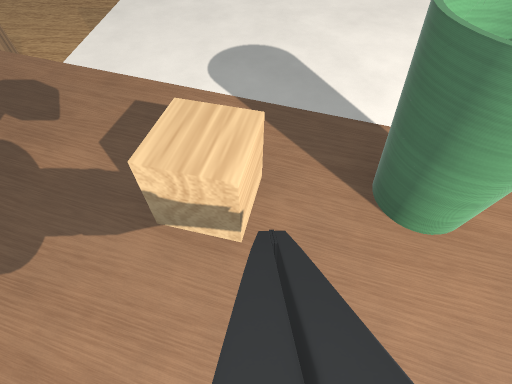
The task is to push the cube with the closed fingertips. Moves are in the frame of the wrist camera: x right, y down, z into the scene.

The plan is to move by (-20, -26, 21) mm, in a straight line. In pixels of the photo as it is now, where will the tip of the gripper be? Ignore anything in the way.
(229, 185)

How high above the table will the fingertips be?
36 mm

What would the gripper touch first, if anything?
The cube

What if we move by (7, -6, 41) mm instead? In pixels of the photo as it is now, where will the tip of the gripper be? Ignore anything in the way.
(280, 221)
